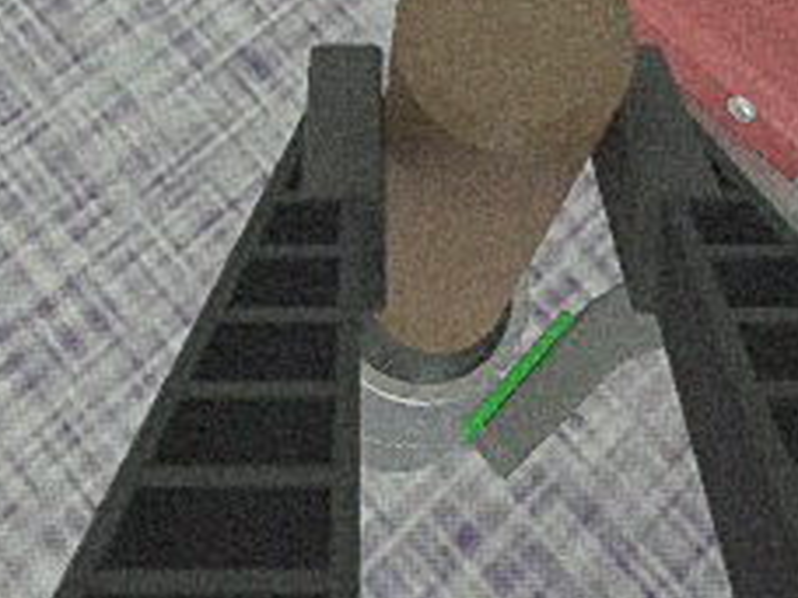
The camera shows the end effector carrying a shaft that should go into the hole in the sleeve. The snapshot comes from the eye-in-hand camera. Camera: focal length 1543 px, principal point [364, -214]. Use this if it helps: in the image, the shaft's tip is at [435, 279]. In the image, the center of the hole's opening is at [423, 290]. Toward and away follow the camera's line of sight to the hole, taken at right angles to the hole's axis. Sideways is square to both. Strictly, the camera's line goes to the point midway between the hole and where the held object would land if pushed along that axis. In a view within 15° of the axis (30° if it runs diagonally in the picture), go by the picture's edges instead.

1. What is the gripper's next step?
Swing the shaft's rear end 4° away from the viewer, pivoting on its leading end. Move the shaft 2 mm toward the viewer. Then push it straight in.
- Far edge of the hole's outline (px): [451, 207]
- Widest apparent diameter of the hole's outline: 186 px
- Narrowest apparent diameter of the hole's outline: 177 px
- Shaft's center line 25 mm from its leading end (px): [447, 242]
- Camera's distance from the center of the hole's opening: 24.7 cm
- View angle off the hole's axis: 15°
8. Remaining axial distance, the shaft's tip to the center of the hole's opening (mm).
Can't tell exactly from nearly end-on: probably 0 to 6 mm. A side view would settle it.
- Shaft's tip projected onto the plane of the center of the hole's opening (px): [435, 280]
